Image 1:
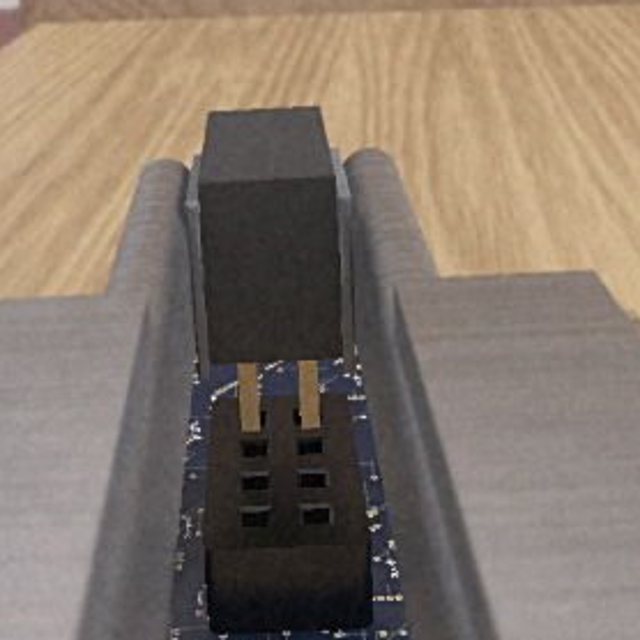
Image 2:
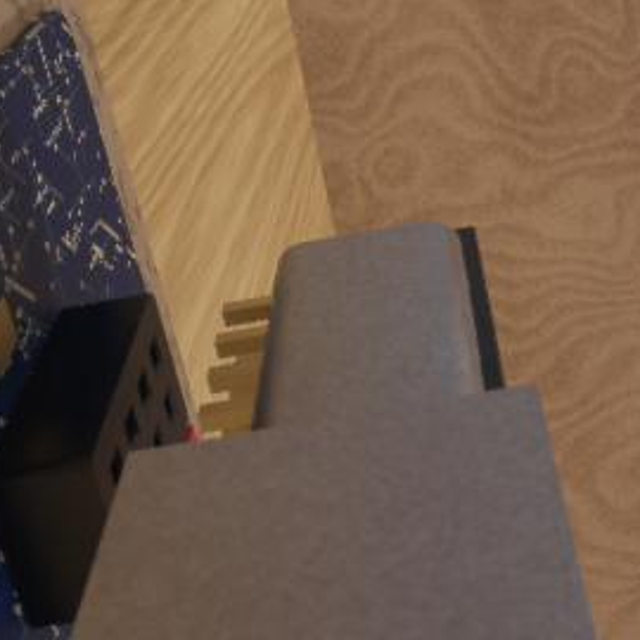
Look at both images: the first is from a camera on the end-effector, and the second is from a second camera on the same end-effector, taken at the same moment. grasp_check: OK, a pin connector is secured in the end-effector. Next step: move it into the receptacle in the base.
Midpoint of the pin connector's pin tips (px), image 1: (278, 380)
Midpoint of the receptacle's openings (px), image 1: (283, 462)
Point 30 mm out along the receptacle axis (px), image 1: (272, 263)
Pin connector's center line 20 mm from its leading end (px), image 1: (271, 251)
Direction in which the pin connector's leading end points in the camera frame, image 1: [0.06, 0.96, 0.26]
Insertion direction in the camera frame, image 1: [0.06, 0.96, 0.26]
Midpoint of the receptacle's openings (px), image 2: (146, 436)
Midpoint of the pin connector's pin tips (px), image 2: (221, 389)
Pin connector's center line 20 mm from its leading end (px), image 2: (372, 362)
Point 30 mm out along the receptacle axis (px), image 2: (384, 396)
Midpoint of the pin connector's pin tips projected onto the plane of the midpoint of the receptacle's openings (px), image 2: (157, 400)
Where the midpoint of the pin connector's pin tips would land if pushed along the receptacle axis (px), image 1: (281, 433)
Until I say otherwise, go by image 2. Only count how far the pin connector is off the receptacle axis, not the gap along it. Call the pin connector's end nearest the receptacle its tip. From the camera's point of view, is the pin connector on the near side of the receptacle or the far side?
The far side.
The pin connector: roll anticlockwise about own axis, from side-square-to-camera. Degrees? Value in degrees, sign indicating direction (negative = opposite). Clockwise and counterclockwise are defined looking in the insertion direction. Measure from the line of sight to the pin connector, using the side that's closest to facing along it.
32
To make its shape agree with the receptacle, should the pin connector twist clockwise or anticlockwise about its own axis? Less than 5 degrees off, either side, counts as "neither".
neither
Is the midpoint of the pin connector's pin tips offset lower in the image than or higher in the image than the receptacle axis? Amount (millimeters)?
4 mm higher
